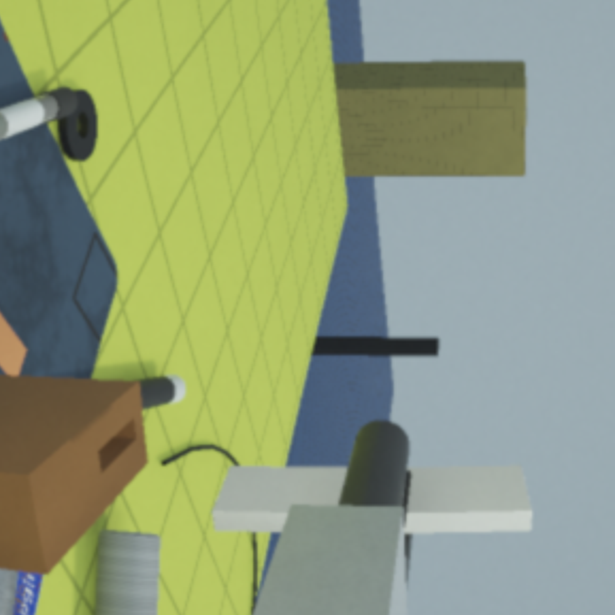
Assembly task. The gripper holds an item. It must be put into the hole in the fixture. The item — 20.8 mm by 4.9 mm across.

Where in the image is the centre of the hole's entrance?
(118, 444)
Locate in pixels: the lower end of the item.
(222, 496)
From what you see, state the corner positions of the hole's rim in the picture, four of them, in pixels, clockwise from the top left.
(98, 450), (133, 417), (136, 438), (101, 473)
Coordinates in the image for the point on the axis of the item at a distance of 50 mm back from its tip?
(447, 498)
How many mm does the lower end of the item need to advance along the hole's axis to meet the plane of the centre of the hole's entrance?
25.8 mm
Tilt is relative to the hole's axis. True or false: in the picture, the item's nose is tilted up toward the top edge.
False
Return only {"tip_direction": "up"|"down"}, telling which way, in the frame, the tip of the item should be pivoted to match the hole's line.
{"tip_direction": "up"}
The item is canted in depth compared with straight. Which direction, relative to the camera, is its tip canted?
Toward the camera
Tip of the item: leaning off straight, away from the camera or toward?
Toward
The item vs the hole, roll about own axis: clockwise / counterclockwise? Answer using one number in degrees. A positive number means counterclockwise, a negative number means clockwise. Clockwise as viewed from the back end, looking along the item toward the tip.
4
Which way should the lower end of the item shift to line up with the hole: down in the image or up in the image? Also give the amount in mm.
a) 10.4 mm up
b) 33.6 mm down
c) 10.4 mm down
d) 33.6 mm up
a
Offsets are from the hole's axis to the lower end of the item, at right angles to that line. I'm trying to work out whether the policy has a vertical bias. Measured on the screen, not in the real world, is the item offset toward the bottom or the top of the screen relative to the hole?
Bottom
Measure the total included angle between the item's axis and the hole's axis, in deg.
5°
